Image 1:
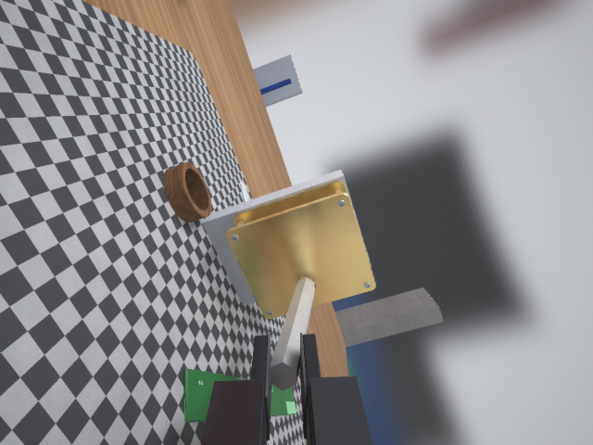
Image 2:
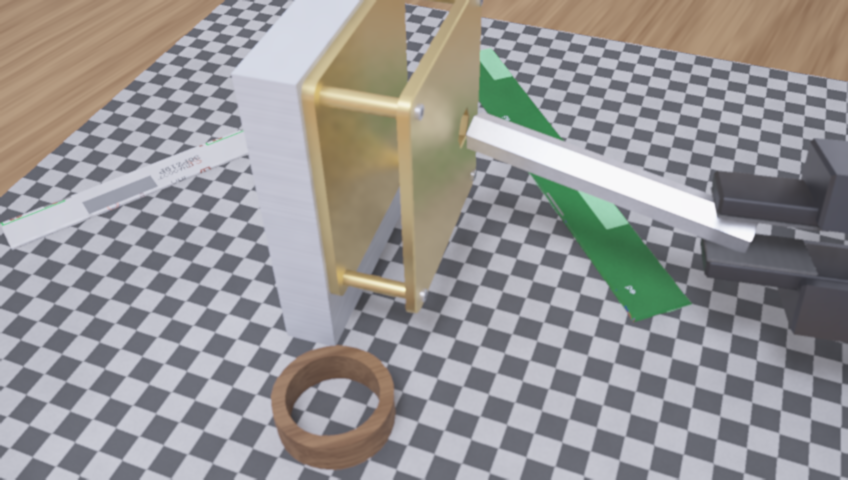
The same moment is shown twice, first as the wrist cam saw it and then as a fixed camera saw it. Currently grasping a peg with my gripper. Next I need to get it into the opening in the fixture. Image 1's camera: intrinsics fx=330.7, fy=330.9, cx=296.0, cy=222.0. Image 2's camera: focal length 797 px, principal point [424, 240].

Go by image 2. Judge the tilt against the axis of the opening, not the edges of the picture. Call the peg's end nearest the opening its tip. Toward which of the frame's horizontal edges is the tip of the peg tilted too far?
Toward the top edge
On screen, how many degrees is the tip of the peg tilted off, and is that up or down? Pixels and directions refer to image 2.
9.8°, up
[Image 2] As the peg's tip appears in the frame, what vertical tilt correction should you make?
Tip tilted down
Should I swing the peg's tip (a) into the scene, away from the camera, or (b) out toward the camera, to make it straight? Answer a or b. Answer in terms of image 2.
b
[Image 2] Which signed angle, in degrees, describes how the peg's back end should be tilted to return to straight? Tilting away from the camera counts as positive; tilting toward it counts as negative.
+8.1°
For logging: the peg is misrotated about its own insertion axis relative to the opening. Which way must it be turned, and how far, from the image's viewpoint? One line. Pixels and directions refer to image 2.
counterclockwise 19.5 degrees
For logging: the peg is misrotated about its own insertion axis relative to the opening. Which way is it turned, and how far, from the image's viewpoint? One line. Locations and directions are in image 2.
clockwise 19.5 degrees
